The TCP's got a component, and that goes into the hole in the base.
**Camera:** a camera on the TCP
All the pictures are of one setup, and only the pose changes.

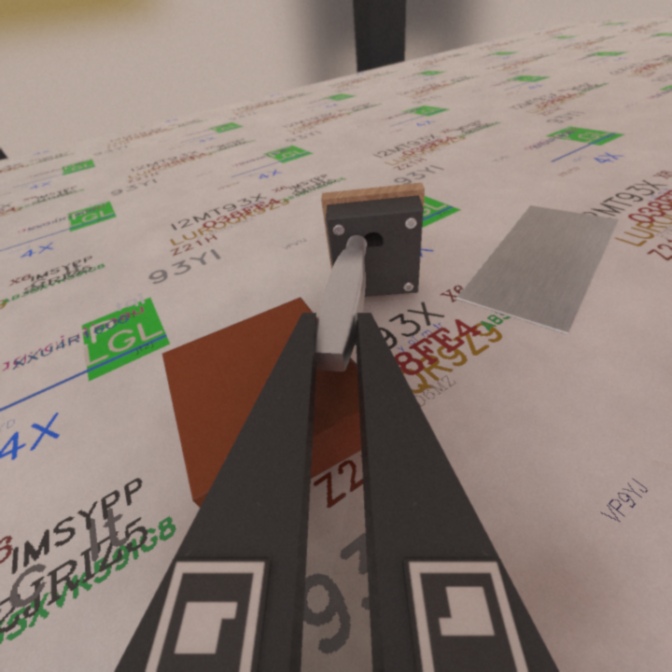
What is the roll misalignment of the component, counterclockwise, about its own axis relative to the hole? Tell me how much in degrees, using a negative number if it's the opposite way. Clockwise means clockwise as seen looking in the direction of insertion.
-0.4
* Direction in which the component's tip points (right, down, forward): [0.16, -0.70, 0.69]

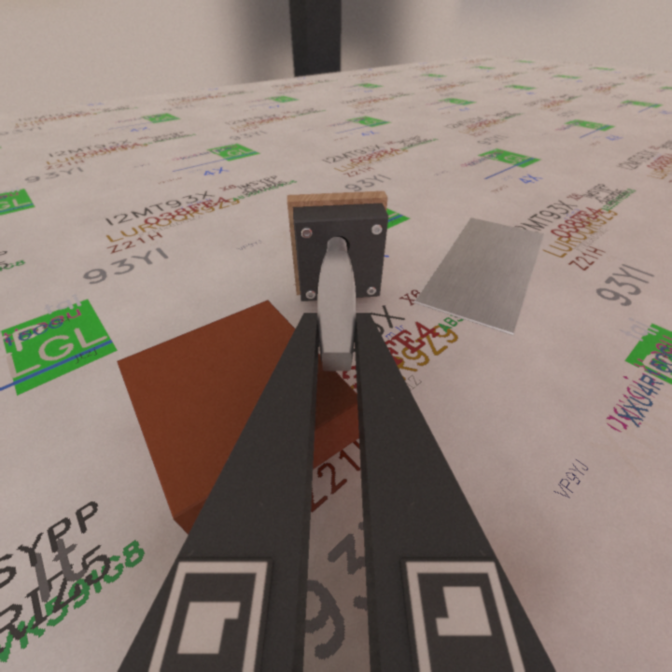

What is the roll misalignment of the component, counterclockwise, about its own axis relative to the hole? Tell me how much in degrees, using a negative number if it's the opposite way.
0.0

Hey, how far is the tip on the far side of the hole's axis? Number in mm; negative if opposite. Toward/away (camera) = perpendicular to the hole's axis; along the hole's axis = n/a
-1.1
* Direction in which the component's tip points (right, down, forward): [0.00, -0.70, 0.72]

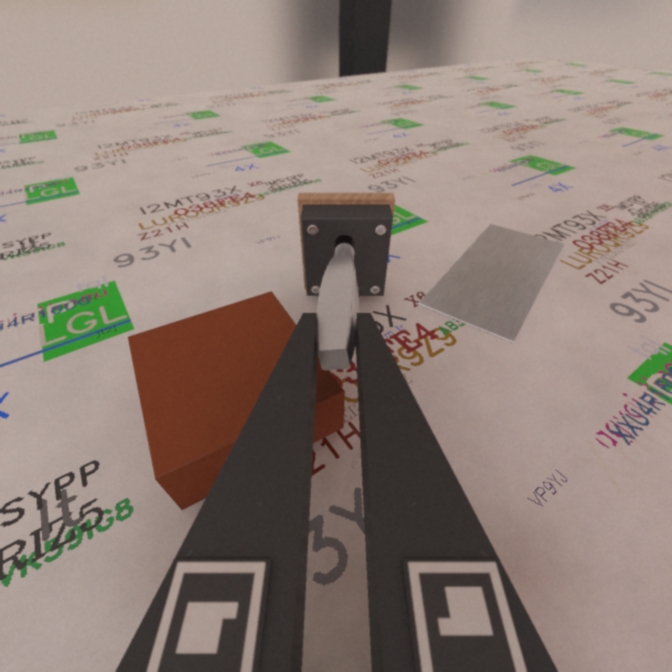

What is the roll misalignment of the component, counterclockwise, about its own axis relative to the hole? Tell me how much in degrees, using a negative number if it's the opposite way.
9.3

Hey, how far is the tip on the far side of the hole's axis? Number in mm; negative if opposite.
0.1
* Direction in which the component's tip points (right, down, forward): [0.06, -0.65, 0.75]

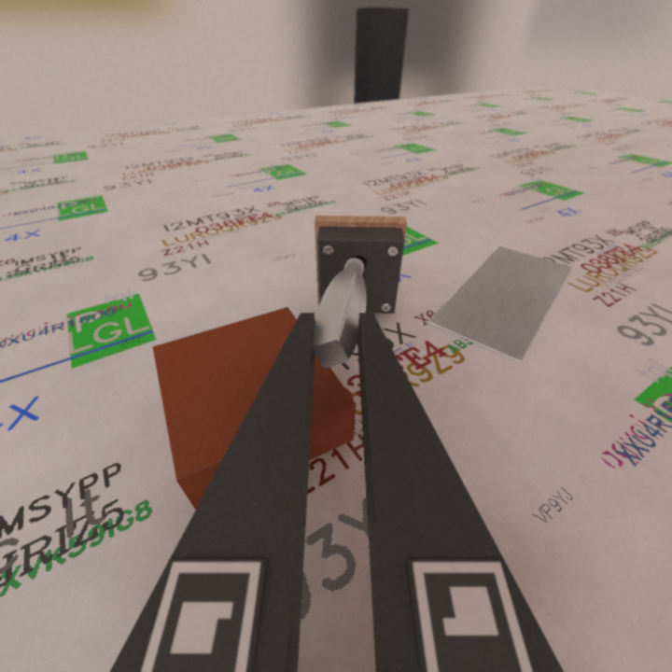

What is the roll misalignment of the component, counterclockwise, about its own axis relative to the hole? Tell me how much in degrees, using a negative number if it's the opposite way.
26.1

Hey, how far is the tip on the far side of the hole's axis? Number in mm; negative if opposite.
-3.9
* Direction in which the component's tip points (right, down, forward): [0.14, -0.54, 0.83]

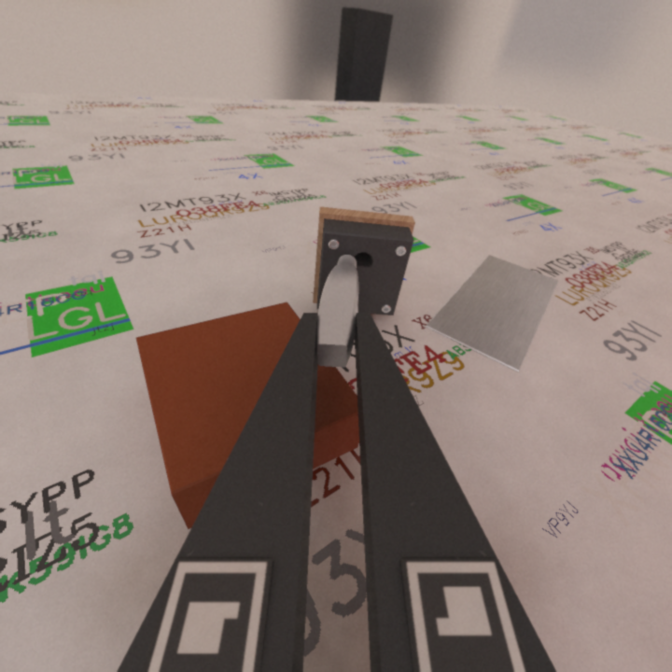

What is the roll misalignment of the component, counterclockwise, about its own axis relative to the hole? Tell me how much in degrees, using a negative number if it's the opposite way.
6.1

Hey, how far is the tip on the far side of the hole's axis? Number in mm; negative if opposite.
-1.1
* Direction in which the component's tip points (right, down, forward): [0.09, -0.57, 0.82]

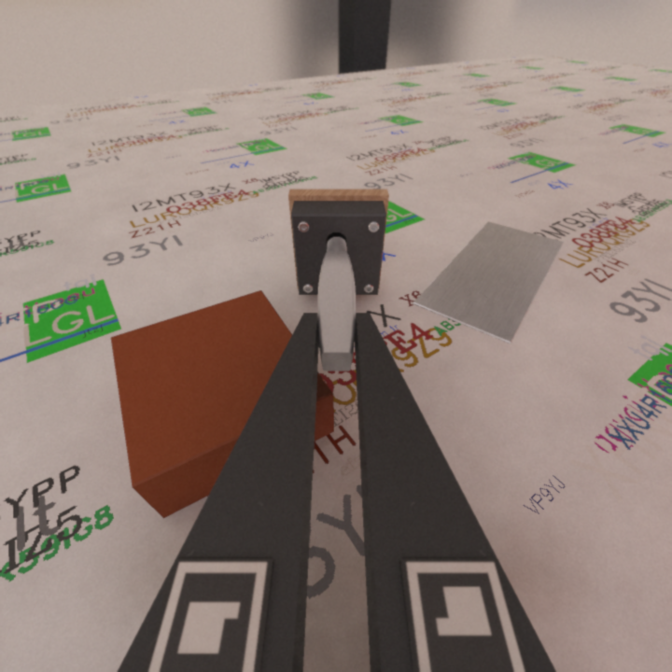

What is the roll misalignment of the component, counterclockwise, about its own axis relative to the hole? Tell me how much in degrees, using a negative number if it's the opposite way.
0.0

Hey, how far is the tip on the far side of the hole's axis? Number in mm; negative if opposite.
0.0
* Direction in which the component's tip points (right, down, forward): [0.00, -0.70, 0.72]

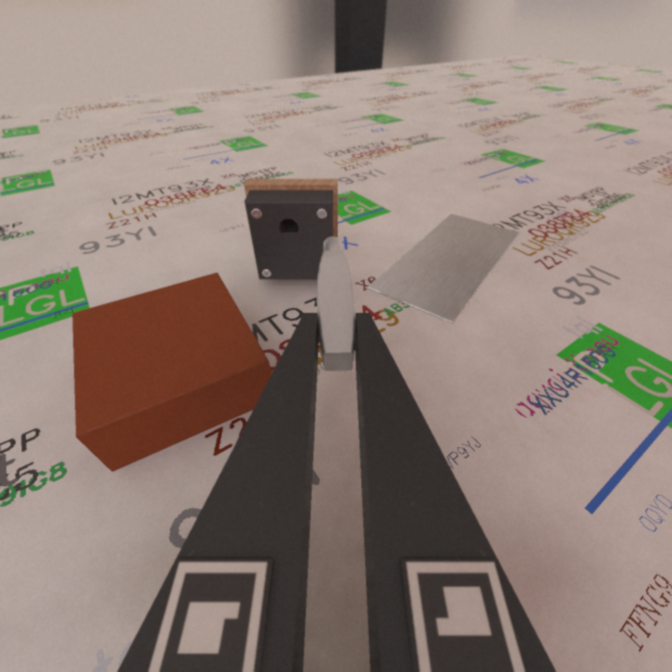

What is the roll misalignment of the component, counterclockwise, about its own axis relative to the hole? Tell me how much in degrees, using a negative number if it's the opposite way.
0.0

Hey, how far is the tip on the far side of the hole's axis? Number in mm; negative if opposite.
-4.5
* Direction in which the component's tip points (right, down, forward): [-0.03, -0.70, 0.71]

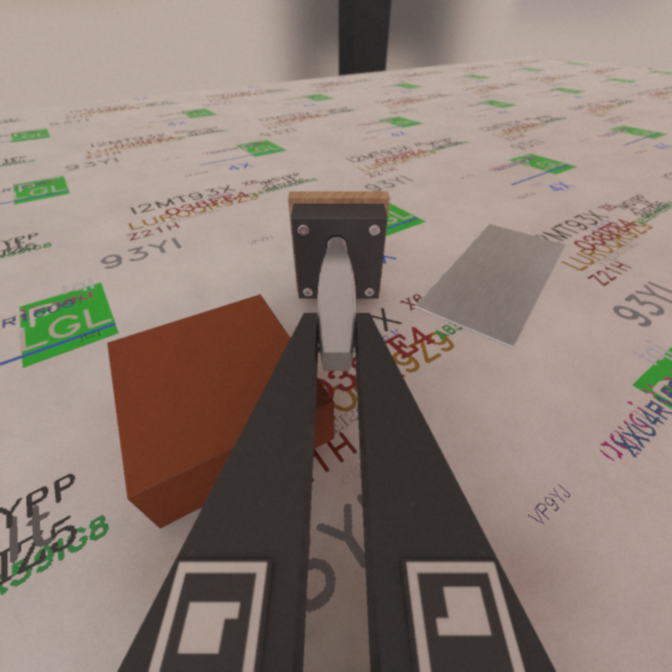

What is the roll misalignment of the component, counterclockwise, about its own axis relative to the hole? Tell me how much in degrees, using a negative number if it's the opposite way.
0.0

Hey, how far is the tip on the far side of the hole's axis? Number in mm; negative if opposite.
0.0
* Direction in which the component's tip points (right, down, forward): [0.00, -0.70, 0.72]
